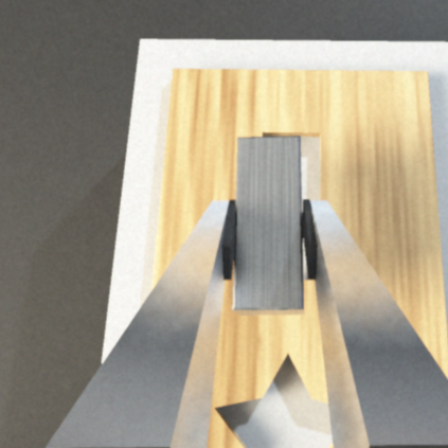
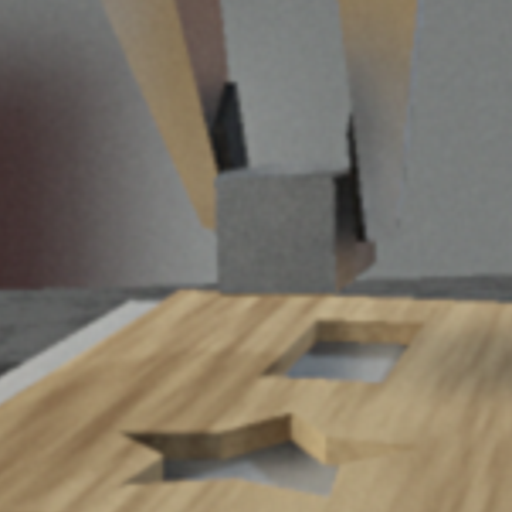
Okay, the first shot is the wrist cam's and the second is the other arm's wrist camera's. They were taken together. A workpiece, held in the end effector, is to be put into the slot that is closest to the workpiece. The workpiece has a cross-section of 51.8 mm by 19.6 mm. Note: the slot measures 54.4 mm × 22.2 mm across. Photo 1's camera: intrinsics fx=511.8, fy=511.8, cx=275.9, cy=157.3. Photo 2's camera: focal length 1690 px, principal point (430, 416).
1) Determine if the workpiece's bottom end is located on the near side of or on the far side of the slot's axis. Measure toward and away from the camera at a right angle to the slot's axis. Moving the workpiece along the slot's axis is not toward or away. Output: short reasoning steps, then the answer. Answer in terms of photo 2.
Photo 2: bottom at (304, 280), slot at (347, 347)
Photo 1: bottom at (272, 232), slot at (290, 202)
Let g be the gap along the axis, d the offset away from photo 2's camera, and s the offset to the right in photo 2
s ≈ -8.0 mm
In photo 2 it looks 12.0 mm out along the axis: 0.98 g + 0.2 d = 12.0
In photo 1 it looks -9.9 mm out along the axis: 0.22 g + 0.96 d + 0.18 s = -9.9
Solving: g = 14.7 mm, d = -12.2 mm
Answer: near side
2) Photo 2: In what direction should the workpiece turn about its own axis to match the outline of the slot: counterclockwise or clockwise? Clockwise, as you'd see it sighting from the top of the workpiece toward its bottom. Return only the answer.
clockwise
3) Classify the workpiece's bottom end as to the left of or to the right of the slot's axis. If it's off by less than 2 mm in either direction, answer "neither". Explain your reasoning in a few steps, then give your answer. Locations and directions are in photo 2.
Bottom at (304, 280), slot at (347, 347)
Gap along the axis ≈ 14.9 mm
Pushed straight in, it lands at (304, 361)
Its miss has a component of 43.3 px left
Scale that way ≈ 5.4 px/mm
Offset = 43.3 / 5.4 = 8.0 mm
Answer: left
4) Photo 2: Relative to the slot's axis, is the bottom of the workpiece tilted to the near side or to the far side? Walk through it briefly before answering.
If it were straight, the workpiece would be seen about 80° from end-on
It's seen about 84° from end-on
Its top leans 84 - 80 = 4° to the far side, so its bottom points to the near side
Answer: near side
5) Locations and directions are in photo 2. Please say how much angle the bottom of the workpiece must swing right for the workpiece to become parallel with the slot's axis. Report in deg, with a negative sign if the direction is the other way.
-1
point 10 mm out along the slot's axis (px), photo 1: (290, 196)
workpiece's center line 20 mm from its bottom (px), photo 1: (268, 217)
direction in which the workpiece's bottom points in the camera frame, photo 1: [0.06, 0.36, 0.93]
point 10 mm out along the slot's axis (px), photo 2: (347, 295)
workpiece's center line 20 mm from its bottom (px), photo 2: (301, 167)
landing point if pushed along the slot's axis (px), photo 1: (273, 239)
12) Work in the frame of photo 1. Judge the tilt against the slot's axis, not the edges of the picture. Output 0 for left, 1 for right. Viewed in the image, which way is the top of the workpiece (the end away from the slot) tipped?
0
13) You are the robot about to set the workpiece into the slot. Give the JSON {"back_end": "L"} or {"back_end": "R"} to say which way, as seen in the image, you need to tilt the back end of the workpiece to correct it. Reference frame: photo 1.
{"back_end": "R"}
